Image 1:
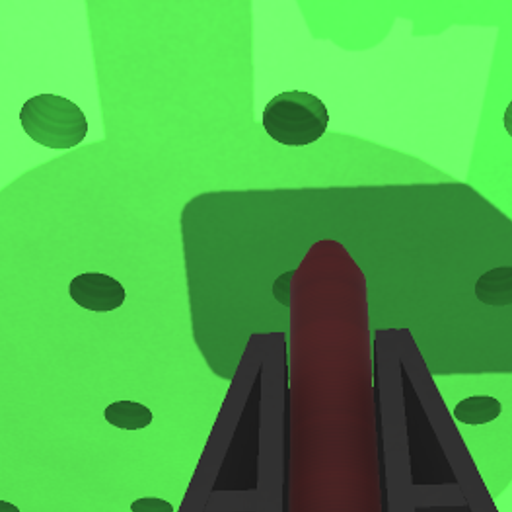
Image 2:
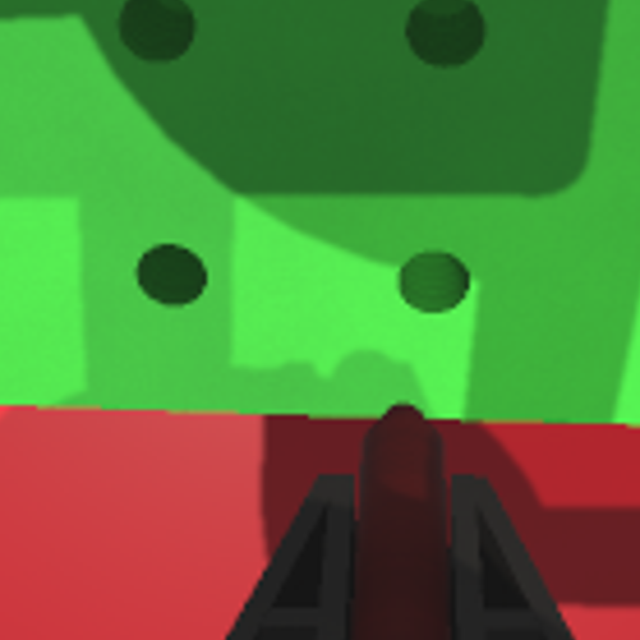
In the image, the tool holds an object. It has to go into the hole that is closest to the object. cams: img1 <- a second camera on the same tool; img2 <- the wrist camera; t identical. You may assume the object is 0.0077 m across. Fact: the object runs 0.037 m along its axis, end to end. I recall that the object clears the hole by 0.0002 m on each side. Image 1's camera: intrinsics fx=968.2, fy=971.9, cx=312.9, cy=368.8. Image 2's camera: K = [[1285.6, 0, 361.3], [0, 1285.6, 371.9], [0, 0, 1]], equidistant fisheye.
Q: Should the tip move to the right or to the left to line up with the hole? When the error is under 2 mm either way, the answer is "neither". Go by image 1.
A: left

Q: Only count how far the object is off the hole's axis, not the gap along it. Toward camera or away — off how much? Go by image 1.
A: 1 mm toward the camera.

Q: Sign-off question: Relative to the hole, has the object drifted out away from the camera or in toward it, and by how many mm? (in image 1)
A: In toward the camera, 1 mm

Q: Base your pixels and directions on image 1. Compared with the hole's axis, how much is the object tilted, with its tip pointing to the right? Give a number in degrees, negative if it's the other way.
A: 0

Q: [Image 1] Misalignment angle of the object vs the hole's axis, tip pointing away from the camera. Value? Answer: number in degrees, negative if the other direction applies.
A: 0
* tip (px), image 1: (327, 253)
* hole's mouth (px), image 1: (295, 118)
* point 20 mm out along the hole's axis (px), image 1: (295, 230)
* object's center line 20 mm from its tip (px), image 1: (332, 406)
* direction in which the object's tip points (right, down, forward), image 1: [-0.01, -0.77, 0.64]
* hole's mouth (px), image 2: (433, 282)
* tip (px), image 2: (403, 420)
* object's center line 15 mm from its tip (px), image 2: (402, 522)
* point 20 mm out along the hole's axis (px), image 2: (437, 384)
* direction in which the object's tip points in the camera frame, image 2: [0.03, -0.56, 0.83]
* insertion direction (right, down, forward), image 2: [0.03, -0.56, 0.83]
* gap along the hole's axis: 25 mm
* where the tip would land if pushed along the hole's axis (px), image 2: (404, 289)
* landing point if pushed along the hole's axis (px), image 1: (322, 111)
